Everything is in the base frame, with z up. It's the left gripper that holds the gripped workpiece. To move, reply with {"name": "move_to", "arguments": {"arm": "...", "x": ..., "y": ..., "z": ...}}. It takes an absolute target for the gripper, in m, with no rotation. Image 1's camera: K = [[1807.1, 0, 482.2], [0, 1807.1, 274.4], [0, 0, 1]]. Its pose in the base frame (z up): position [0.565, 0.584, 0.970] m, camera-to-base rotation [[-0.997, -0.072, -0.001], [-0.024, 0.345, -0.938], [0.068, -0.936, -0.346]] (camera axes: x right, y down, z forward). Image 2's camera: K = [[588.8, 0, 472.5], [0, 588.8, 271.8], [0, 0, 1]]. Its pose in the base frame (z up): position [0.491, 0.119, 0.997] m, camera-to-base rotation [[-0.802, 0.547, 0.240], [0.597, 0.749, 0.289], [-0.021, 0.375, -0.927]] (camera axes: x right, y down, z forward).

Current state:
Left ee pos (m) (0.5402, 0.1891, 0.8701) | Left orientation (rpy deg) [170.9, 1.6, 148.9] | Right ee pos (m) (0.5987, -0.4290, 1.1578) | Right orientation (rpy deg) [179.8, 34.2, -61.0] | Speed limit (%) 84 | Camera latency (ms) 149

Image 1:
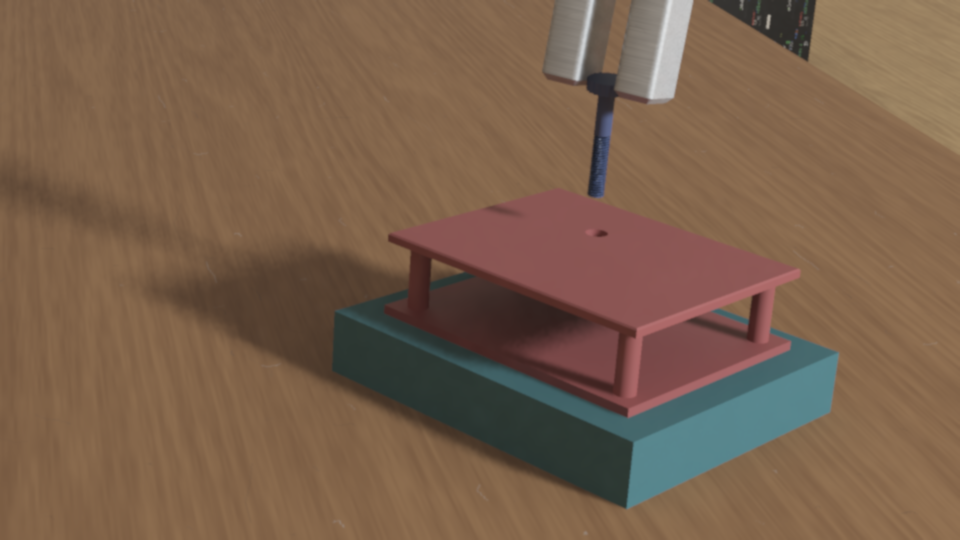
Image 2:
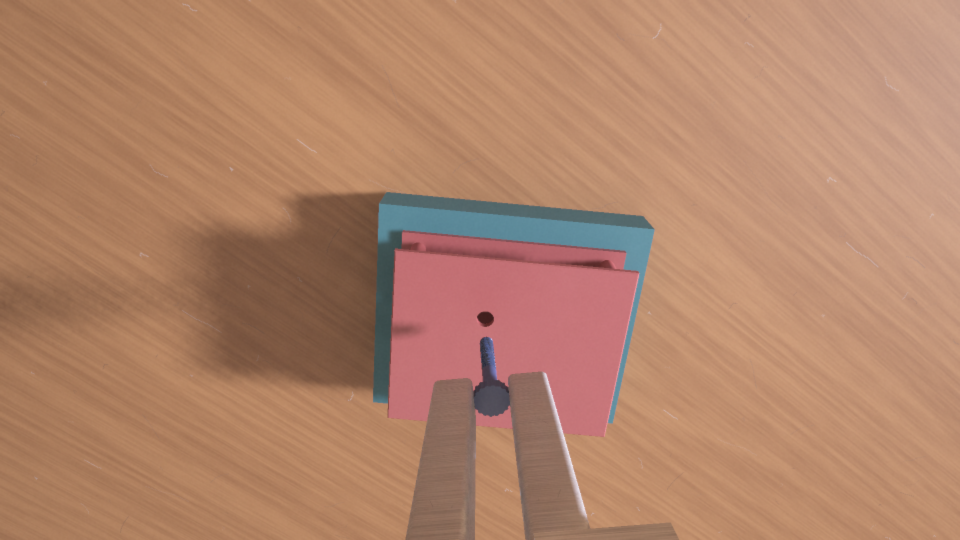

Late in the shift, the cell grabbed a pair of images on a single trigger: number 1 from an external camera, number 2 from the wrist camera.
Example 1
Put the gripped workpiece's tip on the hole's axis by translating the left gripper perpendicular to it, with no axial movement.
{"name": "move_to", "arguments": {"arm": "left", "x": 0.5389, "y": 0.1869, "z": 0.8701}}
